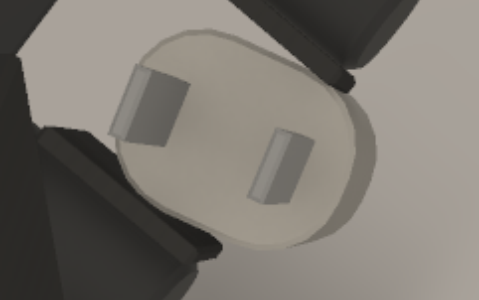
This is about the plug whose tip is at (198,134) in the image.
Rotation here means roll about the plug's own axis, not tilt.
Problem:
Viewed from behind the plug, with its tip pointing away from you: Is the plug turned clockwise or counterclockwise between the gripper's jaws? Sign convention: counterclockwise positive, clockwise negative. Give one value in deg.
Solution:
-15.9

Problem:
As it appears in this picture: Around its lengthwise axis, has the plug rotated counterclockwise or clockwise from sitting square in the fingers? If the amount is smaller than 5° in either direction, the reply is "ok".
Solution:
counterclockwise

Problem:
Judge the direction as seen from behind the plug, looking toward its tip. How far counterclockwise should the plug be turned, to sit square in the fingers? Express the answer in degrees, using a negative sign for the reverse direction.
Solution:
+15.9

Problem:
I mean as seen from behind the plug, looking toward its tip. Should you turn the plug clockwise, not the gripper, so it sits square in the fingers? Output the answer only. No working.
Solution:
no
